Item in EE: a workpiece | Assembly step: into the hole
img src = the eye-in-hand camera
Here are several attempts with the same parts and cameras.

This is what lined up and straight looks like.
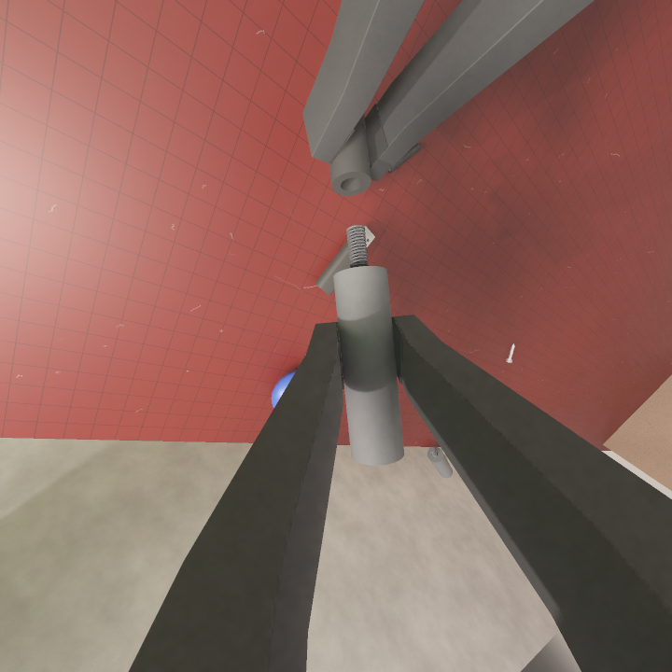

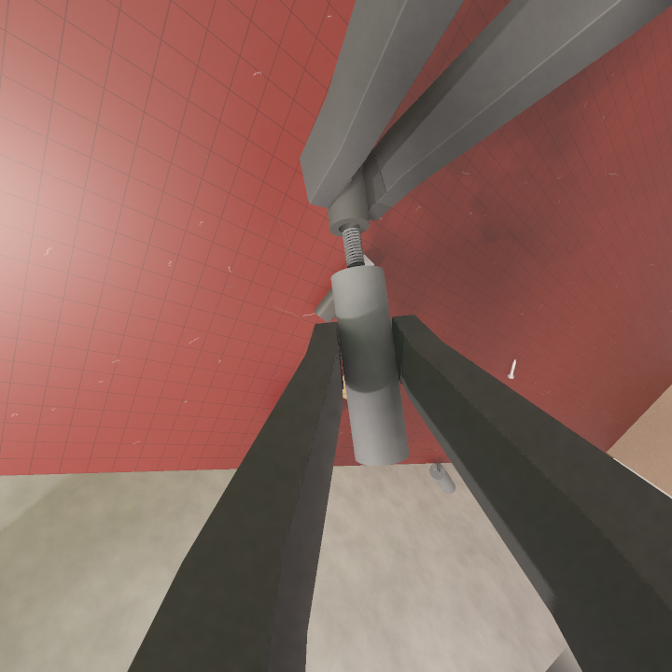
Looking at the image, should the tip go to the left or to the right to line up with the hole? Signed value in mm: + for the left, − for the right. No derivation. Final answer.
0.6
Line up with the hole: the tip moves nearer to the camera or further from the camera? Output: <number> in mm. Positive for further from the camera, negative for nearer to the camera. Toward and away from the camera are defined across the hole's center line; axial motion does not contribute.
-3.1
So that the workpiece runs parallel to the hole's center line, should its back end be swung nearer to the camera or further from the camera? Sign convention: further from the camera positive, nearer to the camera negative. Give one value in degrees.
2.2
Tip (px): (351, 231)
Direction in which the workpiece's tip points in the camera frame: [-0.12, -0.99, 0.11]

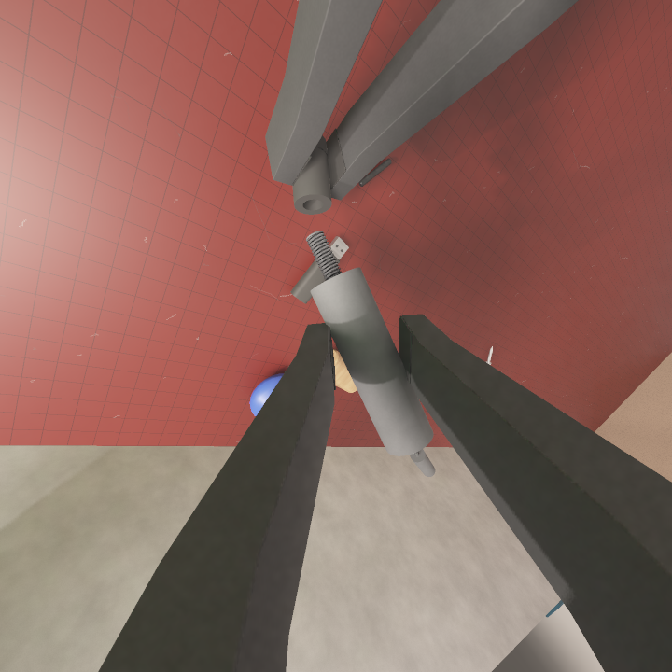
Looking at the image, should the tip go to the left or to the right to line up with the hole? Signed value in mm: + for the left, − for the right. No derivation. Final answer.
-0.6
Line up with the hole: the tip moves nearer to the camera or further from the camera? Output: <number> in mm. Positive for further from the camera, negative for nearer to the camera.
11.8
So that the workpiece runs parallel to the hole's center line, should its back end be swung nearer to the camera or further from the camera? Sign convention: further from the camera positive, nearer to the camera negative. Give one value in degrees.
-5.9
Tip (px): (314, 235)
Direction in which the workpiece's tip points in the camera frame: [-0.42, -0.90, -0.07]

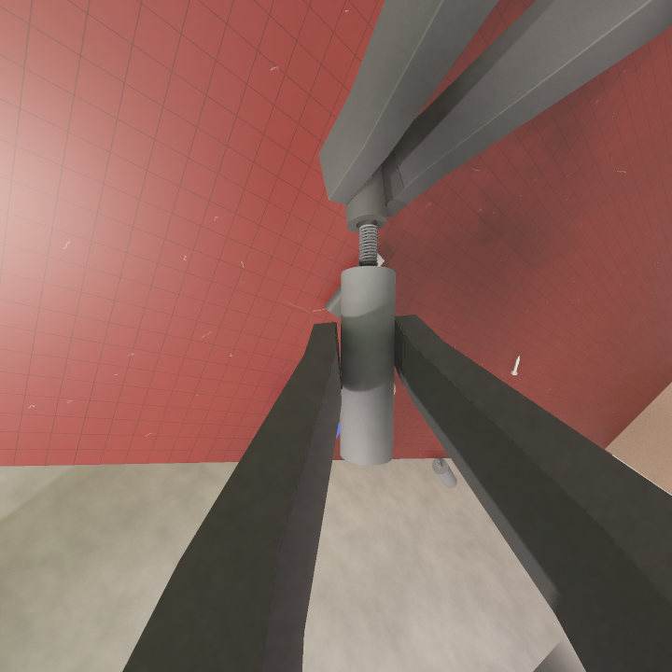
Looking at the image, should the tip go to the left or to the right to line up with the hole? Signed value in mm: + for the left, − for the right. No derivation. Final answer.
0.6
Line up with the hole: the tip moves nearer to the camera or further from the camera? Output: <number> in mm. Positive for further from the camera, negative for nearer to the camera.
1.3
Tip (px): (368, 228)
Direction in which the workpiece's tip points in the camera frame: [0.02, -1.00, 0.05]

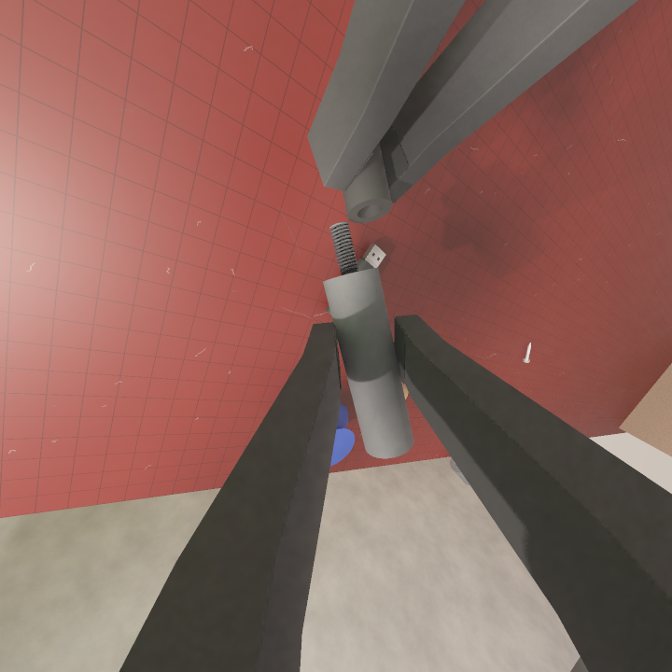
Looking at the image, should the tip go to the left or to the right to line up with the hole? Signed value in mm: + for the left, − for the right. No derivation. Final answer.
-12.3
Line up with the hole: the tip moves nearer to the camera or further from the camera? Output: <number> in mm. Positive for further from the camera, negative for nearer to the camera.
-2.4
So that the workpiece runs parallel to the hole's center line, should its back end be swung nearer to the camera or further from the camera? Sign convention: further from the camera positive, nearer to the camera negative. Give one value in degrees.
-12.0
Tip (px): (338, 225)
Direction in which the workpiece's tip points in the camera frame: [-0.24, -0.96, -0.14]

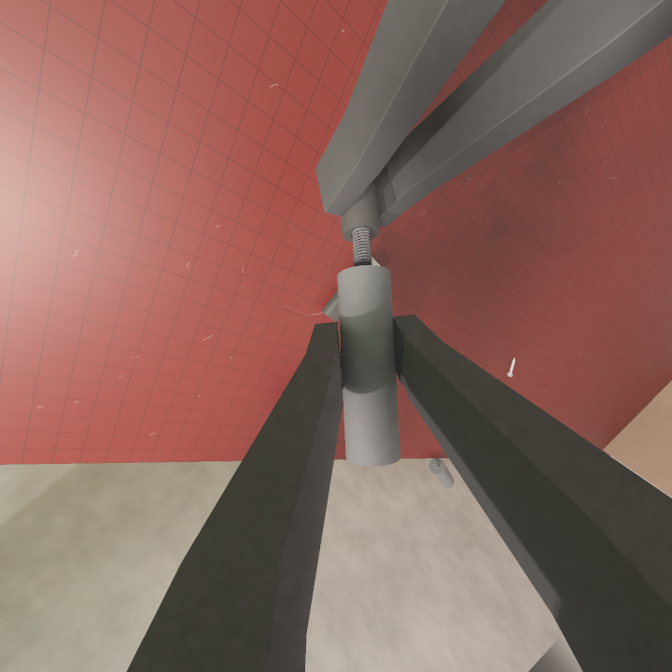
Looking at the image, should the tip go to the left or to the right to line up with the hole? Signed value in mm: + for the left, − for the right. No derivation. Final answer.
0.2
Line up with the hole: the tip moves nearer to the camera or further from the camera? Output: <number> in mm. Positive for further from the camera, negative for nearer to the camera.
4.3
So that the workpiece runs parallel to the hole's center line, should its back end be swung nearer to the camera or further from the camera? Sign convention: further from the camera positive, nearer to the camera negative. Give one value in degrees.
4.0
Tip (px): (361, 231)
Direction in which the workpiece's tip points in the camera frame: [-0.04, -0.99, 0.12]

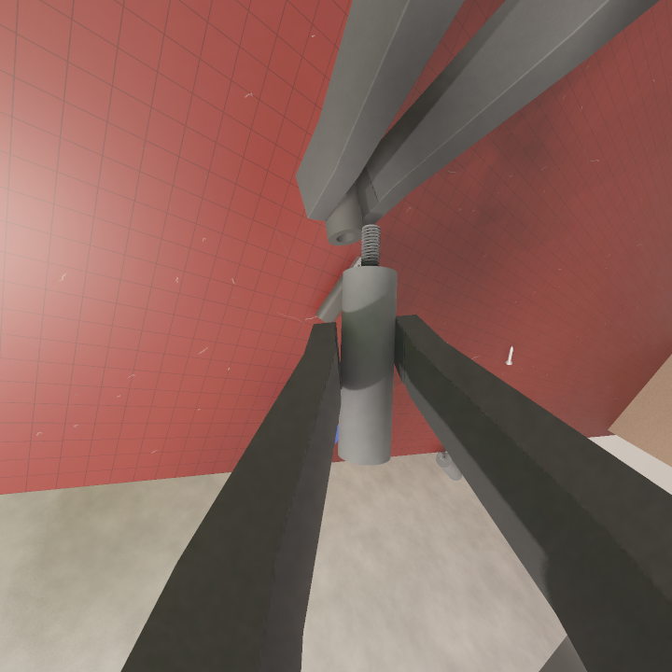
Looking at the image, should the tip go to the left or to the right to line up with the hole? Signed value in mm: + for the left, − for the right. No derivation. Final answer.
11.3
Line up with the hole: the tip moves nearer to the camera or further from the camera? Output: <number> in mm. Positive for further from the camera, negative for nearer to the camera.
6.2
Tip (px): (371, 228)
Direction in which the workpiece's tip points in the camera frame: [0.04, -1.00, 0.05]

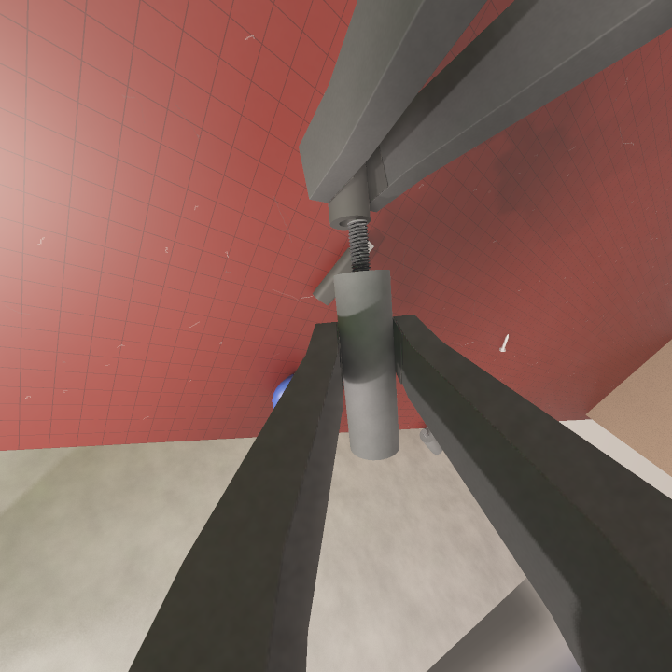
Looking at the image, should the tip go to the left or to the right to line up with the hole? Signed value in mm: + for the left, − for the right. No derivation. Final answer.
2.9
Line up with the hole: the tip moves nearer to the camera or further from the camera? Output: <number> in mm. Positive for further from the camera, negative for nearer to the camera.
7.1
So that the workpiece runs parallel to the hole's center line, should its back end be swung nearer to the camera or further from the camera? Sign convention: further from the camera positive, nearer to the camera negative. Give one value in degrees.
-4.1
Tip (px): (357, 222)
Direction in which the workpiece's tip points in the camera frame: [-0.09, -0.99, -0.14]
